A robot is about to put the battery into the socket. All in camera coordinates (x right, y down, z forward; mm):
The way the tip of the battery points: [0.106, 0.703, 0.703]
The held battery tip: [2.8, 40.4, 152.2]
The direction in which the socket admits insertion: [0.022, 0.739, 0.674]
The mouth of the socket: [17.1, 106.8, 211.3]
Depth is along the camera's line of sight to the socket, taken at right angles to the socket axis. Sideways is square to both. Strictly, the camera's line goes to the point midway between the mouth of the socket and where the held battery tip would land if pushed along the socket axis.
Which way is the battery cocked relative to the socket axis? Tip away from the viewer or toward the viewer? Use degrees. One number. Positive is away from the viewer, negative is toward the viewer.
2.9

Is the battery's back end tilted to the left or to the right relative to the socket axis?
left

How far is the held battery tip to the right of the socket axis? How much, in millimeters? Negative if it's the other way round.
-12.4
